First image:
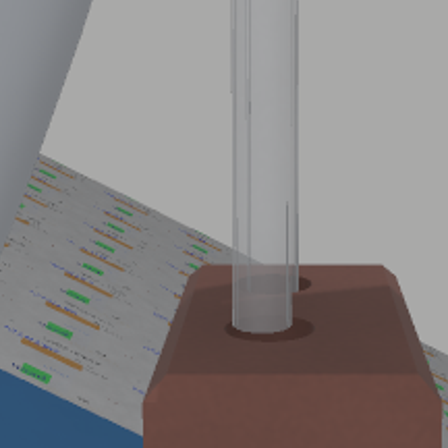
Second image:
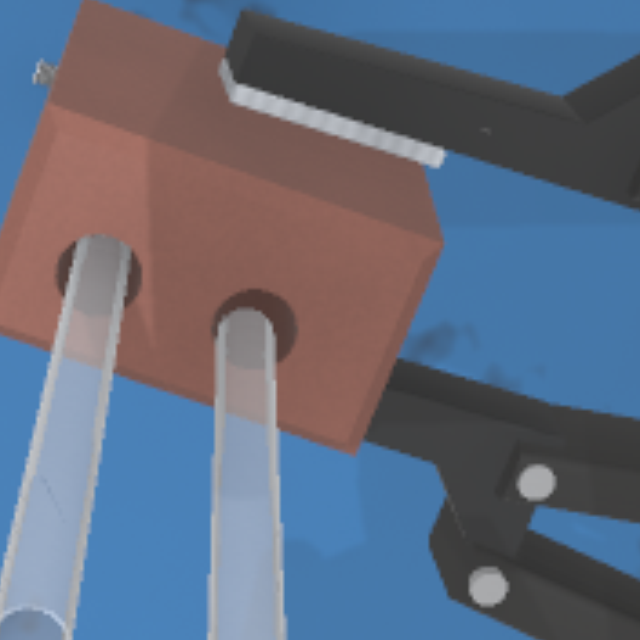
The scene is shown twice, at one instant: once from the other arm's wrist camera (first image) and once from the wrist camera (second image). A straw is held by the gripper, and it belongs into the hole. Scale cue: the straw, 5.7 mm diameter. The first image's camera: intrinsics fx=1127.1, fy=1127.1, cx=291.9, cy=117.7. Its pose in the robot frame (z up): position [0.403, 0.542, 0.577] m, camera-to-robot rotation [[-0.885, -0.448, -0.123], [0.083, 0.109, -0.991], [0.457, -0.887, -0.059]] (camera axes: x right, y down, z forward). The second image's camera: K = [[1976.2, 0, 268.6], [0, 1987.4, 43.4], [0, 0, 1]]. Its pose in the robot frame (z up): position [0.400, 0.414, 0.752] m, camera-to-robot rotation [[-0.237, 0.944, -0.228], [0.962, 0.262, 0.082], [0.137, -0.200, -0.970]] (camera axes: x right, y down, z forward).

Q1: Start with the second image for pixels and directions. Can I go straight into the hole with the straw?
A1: Yes. It's lined up and straight, so push it straight in.
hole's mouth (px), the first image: (269, 328)
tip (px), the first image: (262, 324)
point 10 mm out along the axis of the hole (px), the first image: (269, 225)
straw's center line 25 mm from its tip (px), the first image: (261, 66)
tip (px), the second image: (245, 334)
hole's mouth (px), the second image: (254, 329)
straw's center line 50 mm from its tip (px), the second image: (246, 593)
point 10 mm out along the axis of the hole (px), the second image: (255, 370)
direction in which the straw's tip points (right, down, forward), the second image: [-0.01, -0.25, 0.97]
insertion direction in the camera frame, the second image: [-0.01, -0.26, 0.97]
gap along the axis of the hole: 0.2 mm
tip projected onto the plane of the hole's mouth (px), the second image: (245, 334)
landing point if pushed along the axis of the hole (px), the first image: (262, 325)
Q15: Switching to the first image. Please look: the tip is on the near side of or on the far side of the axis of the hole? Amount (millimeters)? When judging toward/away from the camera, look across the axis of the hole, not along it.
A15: far side, 0.7 mm
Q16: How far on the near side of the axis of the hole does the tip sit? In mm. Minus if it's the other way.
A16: -0.7
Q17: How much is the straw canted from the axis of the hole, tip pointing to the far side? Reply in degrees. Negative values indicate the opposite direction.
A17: 0
